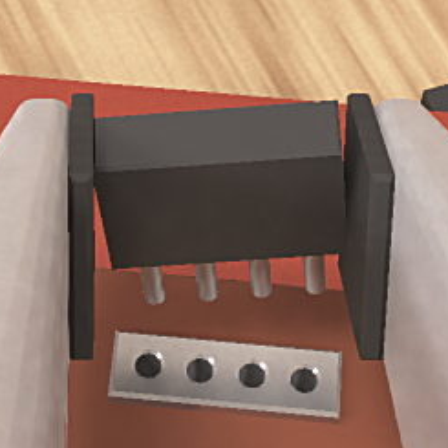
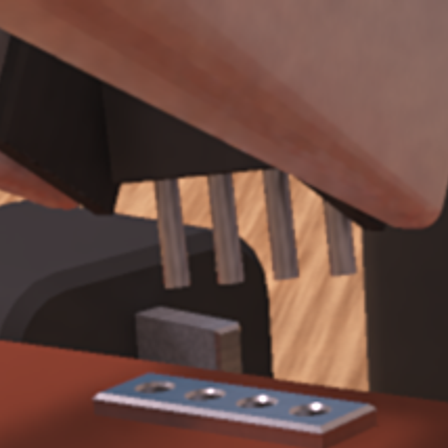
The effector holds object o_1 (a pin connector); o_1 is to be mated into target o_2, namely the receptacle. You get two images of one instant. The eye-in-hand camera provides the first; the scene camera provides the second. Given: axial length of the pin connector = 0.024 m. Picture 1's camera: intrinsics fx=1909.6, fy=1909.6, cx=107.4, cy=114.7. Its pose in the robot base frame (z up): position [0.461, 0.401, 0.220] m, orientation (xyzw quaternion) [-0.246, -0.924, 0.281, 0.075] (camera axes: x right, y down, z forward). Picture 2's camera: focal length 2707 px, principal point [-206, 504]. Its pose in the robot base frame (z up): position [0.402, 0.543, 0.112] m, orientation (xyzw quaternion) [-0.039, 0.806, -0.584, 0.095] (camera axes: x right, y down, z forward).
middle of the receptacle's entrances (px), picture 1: [226, 371]
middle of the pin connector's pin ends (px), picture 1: [235, 290]
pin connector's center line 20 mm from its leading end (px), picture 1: [218, 160]
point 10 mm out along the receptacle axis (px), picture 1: [231, 323]
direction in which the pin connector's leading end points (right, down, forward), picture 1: [0.12, 0.64, 0.76]
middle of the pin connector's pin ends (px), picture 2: [258, 280]
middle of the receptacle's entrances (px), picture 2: [230, 398]
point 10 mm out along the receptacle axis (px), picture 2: [223, 274]
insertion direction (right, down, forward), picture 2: [0.11, 0.95, 0.30]
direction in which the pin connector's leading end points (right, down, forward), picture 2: [0.13, 0.98, 0.14]
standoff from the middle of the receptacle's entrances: 8.5 mm
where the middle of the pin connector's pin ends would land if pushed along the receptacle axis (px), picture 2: [264, 384]
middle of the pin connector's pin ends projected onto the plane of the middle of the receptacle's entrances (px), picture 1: [230, 332]
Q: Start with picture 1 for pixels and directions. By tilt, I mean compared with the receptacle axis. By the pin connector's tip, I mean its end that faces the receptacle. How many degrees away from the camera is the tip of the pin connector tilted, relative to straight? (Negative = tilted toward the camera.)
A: -5°
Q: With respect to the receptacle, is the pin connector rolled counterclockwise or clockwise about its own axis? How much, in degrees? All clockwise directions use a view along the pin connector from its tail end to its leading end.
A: counterclockwise, 6°
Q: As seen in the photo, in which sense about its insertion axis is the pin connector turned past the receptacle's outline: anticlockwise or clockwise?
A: anticlockwise
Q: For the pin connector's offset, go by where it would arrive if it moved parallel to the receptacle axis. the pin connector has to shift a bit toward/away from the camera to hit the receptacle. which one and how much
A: toward, 4.3 mm
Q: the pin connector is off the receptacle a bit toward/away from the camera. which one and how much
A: away, 4.3 mm
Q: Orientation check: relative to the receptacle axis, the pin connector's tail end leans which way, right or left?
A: left
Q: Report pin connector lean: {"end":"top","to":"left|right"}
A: {"end":"top","to":"left"}
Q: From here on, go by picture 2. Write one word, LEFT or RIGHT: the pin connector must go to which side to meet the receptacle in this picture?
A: LEFT
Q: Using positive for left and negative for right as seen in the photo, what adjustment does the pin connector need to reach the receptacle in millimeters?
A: +2.7 mm
